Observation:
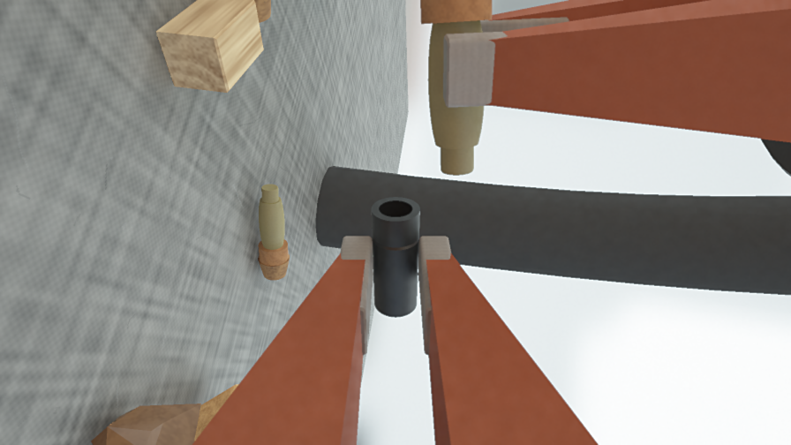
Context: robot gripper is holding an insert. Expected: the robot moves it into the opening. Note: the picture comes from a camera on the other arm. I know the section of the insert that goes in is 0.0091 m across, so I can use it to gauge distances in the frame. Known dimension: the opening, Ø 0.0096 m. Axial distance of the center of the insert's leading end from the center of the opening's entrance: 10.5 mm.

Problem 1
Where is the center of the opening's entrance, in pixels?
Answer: (395, 208)

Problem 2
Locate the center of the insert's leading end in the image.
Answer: (457, 170)

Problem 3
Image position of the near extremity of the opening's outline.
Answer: (394, 217)

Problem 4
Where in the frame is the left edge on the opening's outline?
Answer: (378, 208)

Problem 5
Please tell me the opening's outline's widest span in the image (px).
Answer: 34 px

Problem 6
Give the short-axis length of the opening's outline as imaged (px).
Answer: 17 px

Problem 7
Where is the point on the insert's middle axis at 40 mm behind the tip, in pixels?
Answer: (455, 10)

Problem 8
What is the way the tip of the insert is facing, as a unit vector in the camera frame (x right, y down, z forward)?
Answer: [0.06, 0.92, 0.40]

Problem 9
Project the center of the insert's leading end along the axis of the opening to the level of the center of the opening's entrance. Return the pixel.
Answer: (454, 204)

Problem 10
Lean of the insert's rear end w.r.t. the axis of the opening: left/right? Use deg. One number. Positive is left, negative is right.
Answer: 4

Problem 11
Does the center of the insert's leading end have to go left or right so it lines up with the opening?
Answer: Left

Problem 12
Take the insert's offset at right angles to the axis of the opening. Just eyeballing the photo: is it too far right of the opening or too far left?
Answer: It's too far right.

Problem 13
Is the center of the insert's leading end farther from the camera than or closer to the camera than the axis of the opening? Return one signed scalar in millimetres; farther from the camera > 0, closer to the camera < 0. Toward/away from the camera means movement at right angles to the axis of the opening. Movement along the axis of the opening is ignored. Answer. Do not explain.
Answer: 3.8

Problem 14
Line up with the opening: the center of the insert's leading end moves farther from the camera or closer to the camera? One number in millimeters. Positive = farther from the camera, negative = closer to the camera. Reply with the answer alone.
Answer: -3.8

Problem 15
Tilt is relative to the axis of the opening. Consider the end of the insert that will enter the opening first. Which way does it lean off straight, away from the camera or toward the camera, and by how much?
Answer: Toward the camera, 8°

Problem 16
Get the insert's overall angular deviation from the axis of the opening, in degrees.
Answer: 9°
